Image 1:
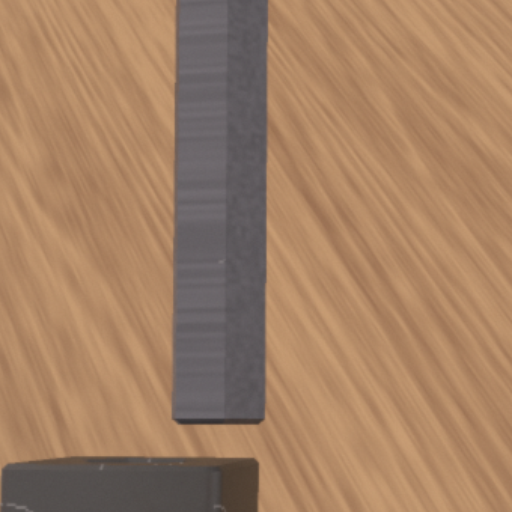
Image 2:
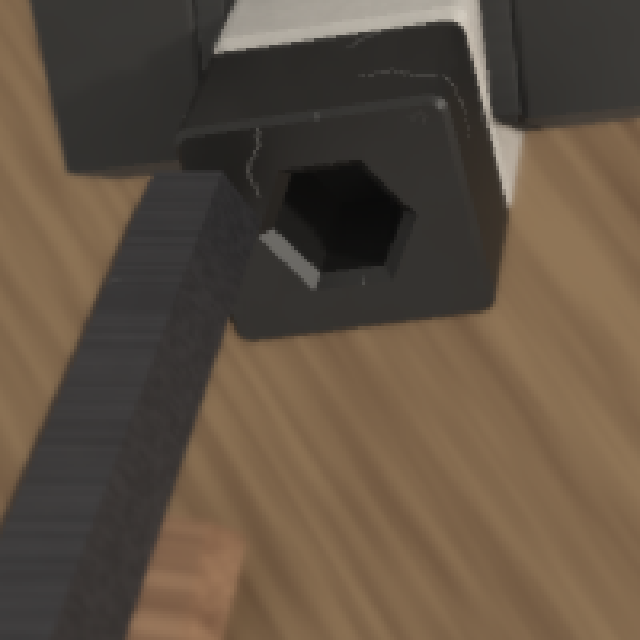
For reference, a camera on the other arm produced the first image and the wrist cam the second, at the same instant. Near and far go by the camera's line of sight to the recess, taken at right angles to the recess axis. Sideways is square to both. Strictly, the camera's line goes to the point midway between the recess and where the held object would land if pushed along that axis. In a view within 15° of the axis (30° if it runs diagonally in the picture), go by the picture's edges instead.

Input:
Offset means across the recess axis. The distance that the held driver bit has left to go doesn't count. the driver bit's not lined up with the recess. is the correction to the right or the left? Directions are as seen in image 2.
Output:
to the right

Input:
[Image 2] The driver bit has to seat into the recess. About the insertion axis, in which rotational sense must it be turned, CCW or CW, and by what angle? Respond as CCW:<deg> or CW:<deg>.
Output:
CCW:10
